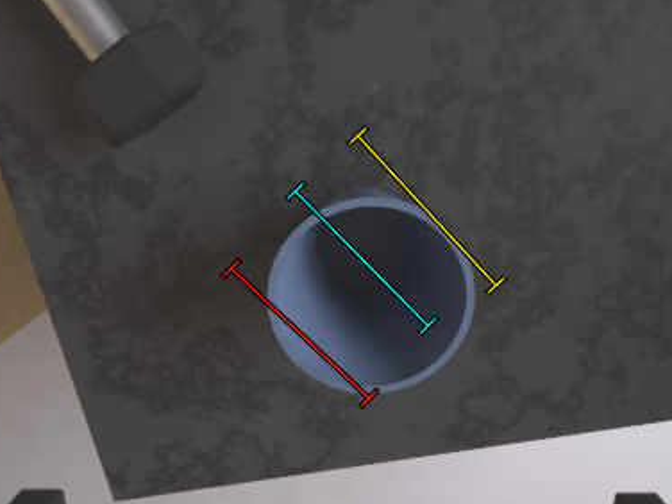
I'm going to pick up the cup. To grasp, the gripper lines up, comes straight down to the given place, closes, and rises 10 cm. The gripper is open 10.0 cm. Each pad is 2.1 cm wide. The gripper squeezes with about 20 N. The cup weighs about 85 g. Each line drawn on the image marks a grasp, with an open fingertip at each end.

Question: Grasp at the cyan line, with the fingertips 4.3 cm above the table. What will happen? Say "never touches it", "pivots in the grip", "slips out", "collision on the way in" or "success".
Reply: success
